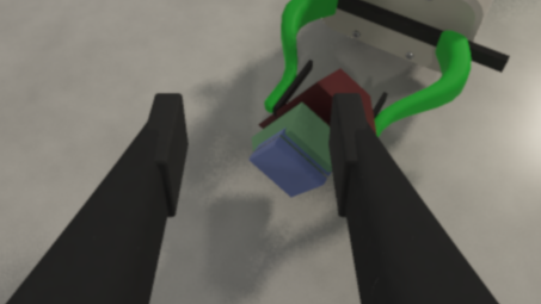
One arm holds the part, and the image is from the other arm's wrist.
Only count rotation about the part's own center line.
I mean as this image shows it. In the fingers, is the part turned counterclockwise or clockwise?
clockwise

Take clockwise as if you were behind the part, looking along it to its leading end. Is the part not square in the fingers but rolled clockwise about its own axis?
no

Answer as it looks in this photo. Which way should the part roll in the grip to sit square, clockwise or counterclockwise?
counterclockwise

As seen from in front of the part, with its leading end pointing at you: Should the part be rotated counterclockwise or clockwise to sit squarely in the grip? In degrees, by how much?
counterclockwise, 30°
